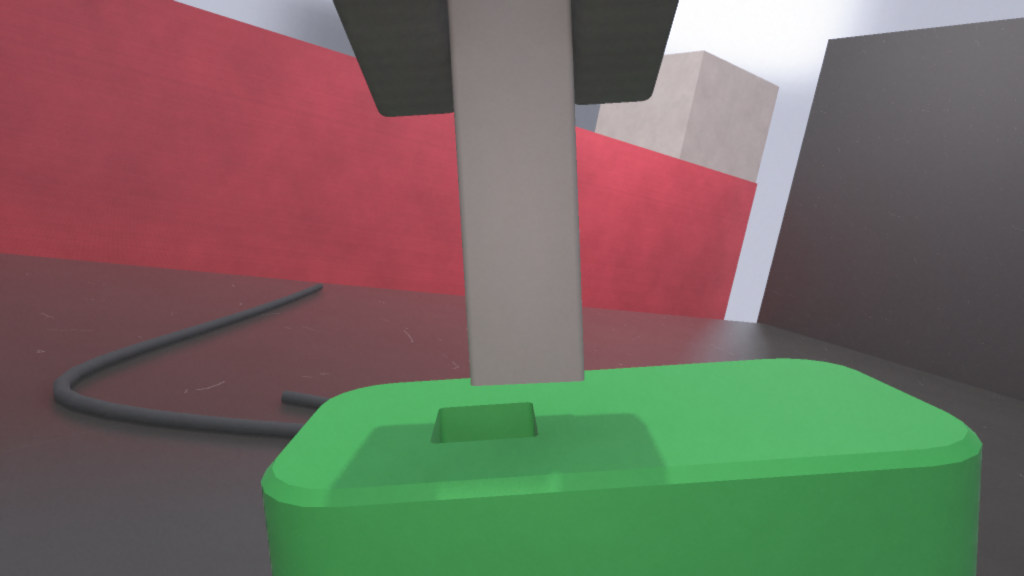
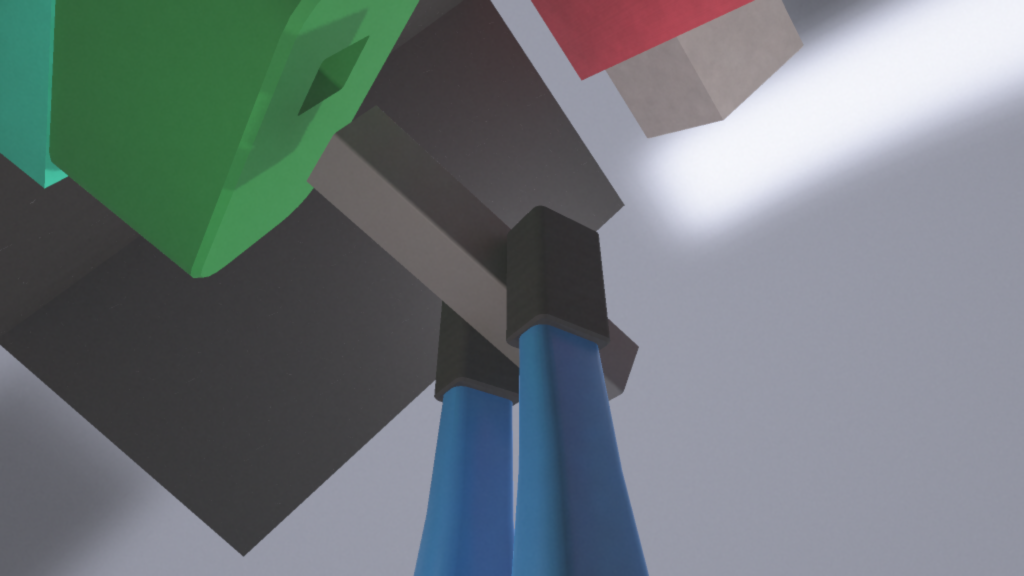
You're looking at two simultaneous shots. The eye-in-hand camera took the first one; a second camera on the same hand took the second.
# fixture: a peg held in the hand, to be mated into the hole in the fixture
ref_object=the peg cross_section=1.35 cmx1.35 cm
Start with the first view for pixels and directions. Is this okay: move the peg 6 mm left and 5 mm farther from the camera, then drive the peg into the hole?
No. Turn the peg 2 degrees counterclockwise, as seen from its rear end. Then make that move, and guide it straight in.
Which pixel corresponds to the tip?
(526, 368)
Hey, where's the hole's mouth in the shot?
(485, 421)
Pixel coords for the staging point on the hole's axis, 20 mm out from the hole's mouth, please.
(475, 278)
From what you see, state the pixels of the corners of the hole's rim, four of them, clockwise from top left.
(439, 407), (532, 401), (538, 436), (429, 443)
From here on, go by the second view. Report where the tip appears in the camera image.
(341, 143)
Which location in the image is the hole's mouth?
(333, 75)
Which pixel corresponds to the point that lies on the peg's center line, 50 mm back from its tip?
(544, 324)
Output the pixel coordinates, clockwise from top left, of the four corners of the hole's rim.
(322, 60), (370, 34), (342, 88), (296, 117)
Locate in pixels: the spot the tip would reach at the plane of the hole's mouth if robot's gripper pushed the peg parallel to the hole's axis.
(304, 109)
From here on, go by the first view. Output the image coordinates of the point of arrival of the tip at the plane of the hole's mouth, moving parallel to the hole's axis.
(530, 432)
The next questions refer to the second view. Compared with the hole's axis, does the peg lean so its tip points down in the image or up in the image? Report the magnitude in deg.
0 degrees
